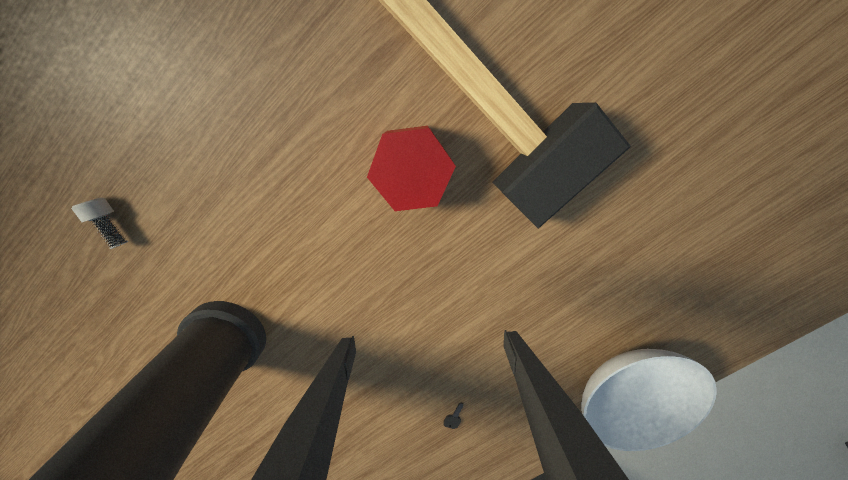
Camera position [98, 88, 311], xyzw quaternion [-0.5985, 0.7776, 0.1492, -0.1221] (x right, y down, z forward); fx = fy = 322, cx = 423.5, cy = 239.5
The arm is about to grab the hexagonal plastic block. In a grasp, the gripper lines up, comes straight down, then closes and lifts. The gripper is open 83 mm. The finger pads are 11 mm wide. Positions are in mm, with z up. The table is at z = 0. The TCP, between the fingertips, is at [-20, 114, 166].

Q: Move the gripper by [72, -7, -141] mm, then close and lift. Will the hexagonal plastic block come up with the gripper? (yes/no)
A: yes

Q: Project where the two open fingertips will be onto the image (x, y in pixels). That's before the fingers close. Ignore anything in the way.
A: [365, 170] and [459, 167]
